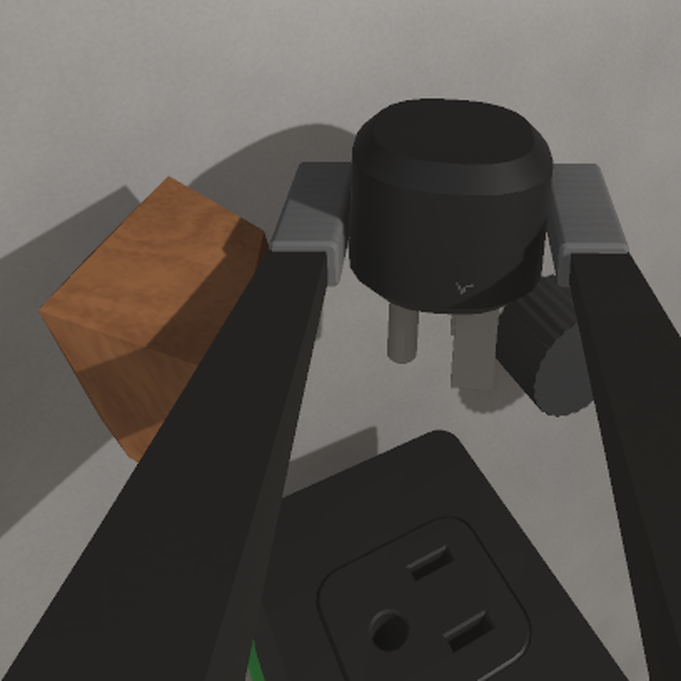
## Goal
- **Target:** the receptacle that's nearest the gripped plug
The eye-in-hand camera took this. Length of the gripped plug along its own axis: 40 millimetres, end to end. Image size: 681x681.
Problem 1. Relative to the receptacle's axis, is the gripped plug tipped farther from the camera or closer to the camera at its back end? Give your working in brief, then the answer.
If it were straight, the gripped plug would be seen about 48° from end-on
It's seen about 52° from end-on
Its back end leans 52 - 48 = 4° farther from the camera, so its tip points closer to the camera
So: farther
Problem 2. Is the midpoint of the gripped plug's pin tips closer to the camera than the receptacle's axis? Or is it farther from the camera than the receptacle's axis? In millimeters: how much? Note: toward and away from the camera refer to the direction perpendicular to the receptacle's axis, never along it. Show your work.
Tip at (438, 358), receptacle at (421, 611)
Gap along the axis ≈ 38.9 mm
Pushed straight in, it lands at (438, 531)
Its miss has a component of 79.0 px farther from the camera
Scale that way ≈ 5.76 px/mm
Offset = 79.0 / 5.76 = 13.7 mm
So: 13.7 mm farther
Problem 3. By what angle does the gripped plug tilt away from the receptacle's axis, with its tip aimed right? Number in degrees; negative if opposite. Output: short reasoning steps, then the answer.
Tip at (438, 358)
30 mm back along its center line: (449, 188)
If it were straight, that would be at (437, 196)
The difference has a component of 12.5 px right
At about 6.69 px/mm, that's 12.5 / 6.69 = 1.9 mm
Its back end leans asin(1.9 / 30) = 4° that way, so its tip points left
So: -4
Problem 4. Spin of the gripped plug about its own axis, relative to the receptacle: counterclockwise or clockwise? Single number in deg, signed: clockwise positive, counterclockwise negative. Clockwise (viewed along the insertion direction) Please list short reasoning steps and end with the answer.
Across its tip, its midline runs from (387, 355) to (488, 361)
Matched to the receptacle, that would run from (392, 372) to (480, 344)
So it's rolled about 30° clockwise
So: 30
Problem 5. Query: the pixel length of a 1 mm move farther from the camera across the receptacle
6.4
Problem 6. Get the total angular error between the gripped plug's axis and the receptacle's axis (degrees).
6
